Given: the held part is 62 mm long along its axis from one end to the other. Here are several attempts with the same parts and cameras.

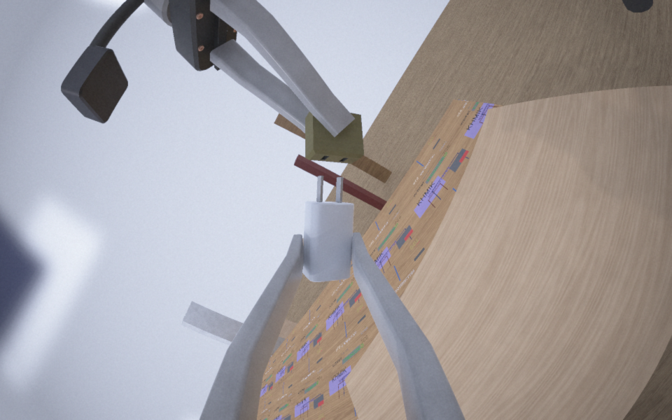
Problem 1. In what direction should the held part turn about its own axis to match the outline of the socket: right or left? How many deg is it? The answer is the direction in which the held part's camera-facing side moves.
left, 1.2°

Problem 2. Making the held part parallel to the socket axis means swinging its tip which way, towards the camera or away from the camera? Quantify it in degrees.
away, 10.8°

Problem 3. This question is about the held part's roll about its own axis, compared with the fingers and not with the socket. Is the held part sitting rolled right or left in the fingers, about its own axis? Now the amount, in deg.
right, 22.4°

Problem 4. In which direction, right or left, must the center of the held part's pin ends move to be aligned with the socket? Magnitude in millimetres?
right, 2.7 mm

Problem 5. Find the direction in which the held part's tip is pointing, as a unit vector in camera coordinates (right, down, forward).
[0.04, -1.00, -0.08]

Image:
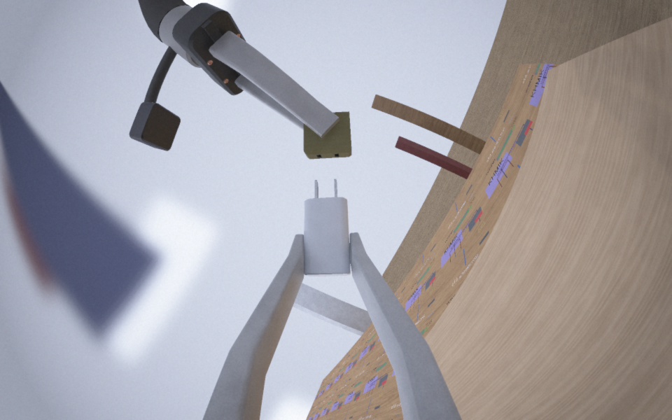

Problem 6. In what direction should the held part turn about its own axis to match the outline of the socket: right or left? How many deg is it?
right, 0.5°

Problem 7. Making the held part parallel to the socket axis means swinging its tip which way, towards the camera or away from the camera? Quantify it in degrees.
towards, 14.4°

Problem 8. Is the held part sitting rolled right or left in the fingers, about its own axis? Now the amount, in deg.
left, 5.0°

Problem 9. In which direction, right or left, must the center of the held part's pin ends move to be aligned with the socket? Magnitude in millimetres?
right, 2.0 mm

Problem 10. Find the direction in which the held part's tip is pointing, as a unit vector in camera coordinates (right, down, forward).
[-0.02, -0.95, 0.30]
